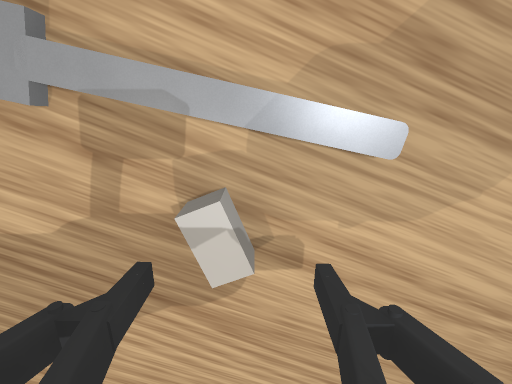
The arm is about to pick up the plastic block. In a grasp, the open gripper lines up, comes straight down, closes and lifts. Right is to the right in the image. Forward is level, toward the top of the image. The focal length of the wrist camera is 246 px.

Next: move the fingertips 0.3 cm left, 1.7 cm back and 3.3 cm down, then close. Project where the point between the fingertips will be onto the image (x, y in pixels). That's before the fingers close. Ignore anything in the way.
(235, 266)

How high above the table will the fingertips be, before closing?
0.6 cm

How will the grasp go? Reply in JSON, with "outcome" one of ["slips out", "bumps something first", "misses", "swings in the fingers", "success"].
{"outcome": "slips out"}

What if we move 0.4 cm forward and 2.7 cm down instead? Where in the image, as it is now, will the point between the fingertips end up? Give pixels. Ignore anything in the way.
(237, 241)

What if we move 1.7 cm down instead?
(236, 255)

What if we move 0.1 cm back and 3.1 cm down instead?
(238, 245)

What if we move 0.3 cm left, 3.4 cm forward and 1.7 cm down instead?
(229, 197)

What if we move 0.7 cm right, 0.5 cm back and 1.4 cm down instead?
(250, 266)

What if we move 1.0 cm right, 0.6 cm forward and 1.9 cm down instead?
(254, 243)

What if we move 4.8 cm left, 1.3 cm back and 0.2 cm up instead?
(135, 300)

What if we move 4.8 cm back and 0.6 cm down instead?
(237, 340)
